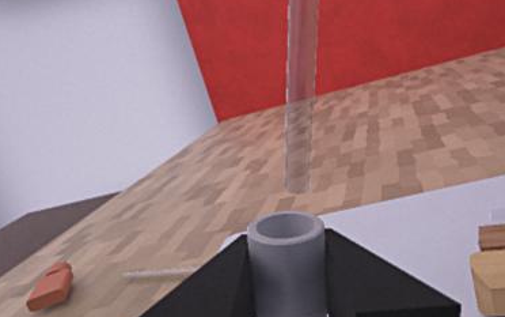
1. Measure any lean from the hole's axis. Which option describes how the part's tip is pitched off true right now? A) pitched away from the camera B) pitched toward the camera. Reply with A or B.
A
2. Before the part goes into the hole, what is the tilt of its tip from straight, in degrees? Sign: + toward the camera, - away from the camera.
-3°
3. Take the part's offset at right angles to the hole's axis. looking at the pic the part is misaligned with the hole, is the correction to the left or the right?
to the left
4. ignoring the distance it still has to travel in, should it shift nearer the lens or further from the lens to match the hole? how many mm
further from the lens, 6.3 mm
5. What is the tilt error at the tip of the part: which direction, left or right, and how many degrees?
Left, 5°
